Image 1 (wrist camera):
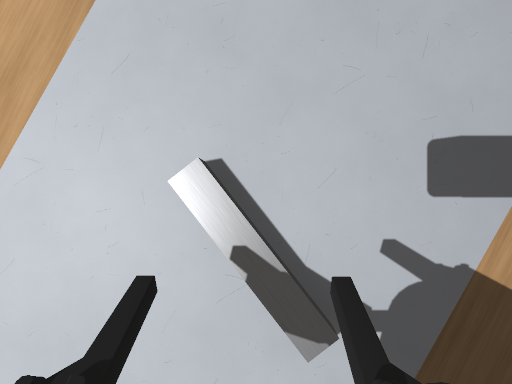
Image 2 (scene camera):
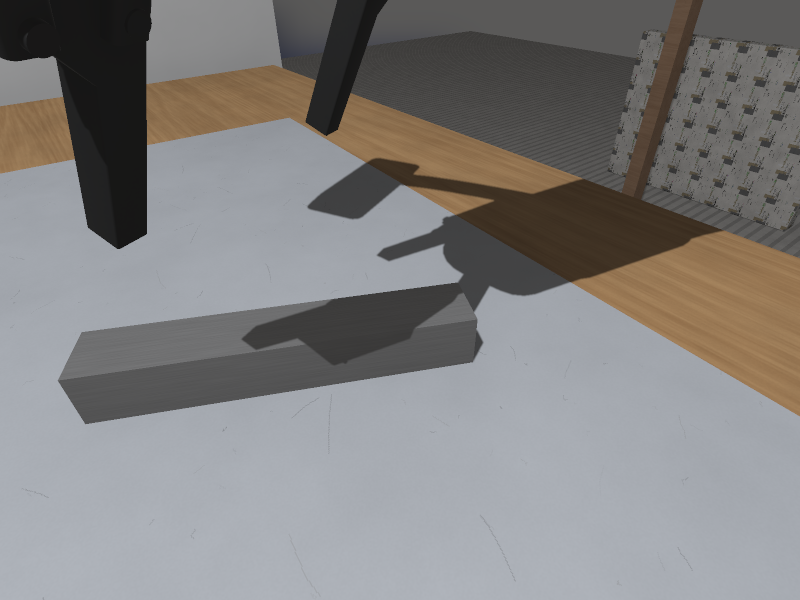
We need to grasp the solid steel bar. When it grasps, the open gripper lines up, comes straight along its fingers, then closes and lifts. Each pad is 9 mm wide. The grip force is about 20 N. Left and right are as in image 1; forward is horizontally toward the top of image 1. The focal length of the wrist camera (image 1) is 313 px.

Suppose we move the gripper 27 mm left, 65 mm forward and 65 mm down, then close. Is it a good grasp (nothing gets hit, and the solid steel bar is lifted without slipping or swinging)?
No.

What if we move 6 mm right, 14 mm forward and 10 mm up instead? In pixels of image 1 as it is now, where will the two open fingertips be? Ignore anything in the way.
(162, 255) and (350, 255)

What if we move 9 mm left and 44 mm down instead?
(167, 262) and (298, 263)

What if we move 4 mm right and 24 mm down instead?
(180, 271) and (329, 272)

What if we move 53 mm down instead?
(187, 259) and (312, 260)

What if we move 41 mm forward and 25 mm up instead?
(131, 186) and (345, 185)

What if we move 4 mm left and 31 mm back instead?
(146, 355) and (321, 358)

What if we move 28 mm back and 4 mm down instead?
(159, 345) and (329, 347)
